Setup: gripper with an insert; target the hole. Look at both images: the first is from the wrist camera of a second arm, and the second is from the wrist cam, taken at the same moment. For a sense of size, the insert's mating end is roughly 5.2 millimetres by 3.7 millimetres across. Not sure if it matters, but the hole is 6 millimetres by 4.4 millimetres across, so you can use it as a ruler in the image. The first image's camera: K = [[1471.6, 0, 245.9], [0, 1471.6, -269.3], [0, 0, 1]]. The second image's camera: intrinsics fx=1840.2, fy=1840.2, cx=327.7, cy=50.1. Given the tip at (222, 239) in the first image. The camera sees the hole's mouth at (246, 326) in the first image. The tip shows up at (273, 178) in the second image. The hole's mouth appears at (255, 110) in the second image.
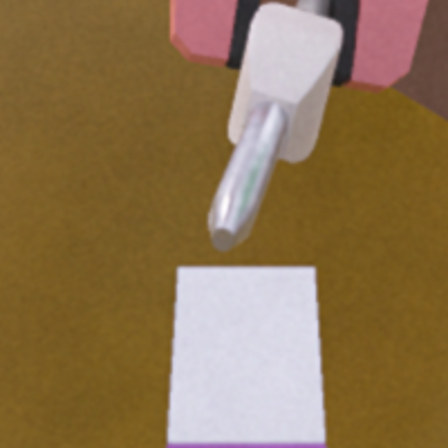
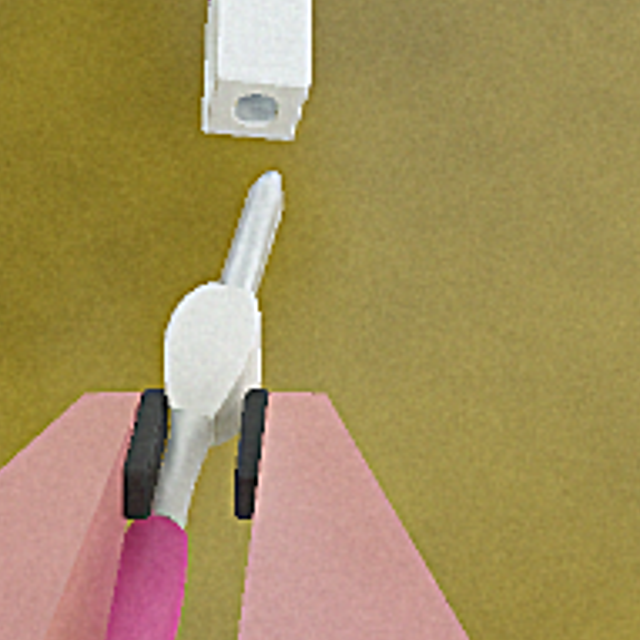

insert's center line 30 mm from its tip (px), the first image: (301, 39)
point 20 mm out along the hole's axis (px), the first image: (246, 163)
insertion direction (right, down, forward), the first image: [0.00, 0.35, -0.94]
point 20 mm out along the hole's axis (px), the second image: (251, 275)
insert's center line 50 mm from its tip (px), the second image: (129, 627)
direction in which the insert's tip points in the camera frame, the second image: [0.24, -0.76, 0.60]
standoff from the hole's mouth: 8.8 mm
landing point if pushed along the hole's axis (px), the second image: (274, 107)
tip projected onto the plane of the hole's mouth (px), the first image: (220, 317)
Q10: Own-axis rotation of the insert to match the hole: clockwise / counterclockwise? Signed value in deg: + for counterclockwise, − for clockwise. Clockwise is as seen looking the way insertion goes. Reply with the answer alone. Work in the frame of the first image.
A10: -11.1
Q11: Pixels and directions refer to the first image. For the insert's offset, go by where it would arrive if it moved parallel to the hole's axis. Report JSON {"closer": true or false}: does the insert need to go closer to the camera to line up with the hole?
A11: {"closer": false}
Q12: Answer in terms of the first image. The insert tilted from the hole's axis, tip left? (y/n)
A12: yes
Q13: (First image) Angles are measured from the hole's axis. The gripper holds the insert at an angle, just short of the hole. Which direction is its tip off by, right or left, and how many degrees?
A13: Left, 14.3 degrees
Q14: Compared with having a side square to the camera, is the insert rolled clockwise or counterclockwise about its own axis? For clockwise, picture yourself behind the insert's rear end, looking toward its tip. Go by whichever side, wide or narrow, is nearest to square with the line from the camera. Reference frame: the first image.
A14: clockwise
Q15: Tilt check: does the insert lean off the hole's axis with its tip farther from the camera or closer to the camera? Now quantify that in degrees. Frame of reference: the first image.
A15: farther, 1.4°
